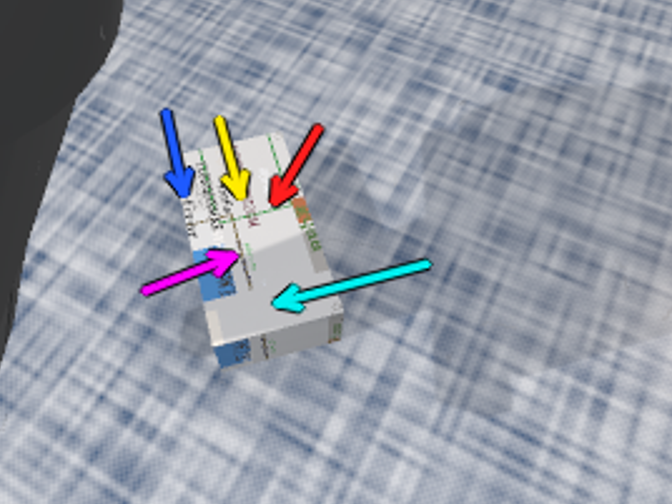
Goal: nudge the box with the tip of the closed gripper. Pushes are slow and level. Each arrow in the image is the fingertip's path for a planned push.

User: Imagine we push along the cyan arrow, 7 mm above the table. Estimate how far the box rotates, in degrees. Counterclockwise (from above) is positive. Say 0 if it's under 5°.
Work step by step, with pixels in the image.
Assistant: The push goes from [426, 264] to [277, 303].
In the image, it goes mostly left.
The center of mass is at [253, 244]. Projected to the push's height, it's at [254, 251].
The push's line passes below the center of mass.
Pushing left, below the center of mass, turns it clockwise.
Answer: -26
